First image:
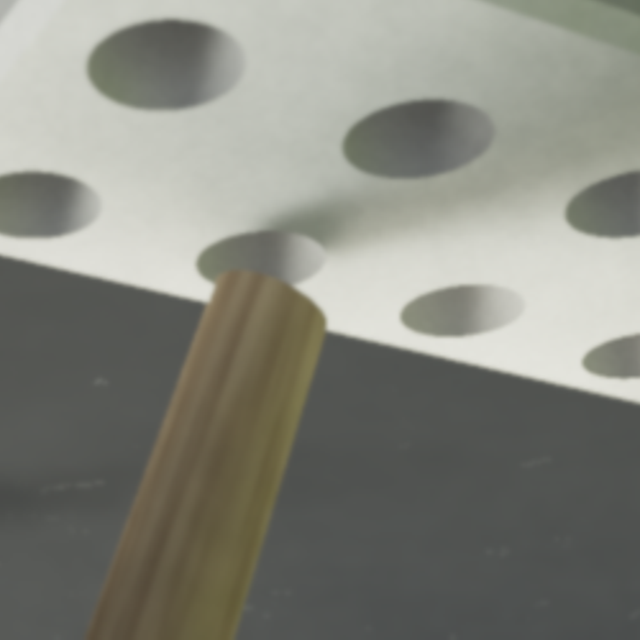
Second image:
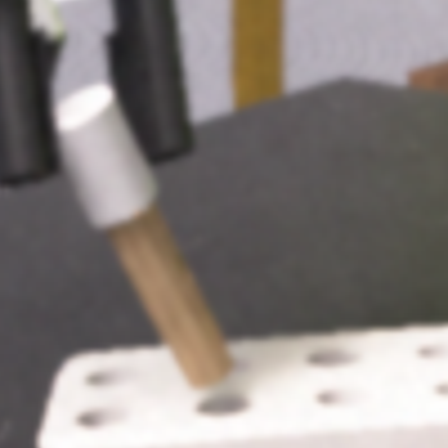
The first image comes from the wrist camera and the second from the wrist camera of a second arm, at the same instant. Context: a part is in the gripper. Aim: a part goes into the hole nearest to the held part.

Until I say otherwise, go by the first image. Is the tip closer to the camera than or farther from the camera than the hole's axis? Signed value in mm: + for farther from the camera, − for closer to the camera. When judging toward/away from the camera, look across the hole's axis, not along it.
-4.2
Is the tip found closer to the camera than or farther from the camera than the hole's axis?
Closer
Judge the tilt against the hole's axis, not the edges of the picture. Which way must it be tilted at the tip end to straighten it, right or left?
left
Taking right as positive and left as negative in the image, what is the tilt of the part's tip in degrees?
24°
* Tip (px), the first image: (270, 303)
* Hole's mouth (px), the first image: (260, 262)
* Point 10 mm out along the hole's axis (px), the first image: (273, 366)
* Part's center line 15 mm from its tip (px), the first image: (216, 466)
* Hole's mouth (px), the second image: (223, 406)
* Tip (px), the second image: (211, 372)
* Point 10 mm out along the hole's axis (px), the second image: (220, 358)
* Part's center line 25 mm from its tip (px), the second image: (158, 271)
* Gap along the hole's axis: 6.0 mm
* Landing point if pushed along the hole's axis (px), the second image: (213, 401)
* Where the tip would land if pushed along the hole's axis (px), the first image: (262, 241)
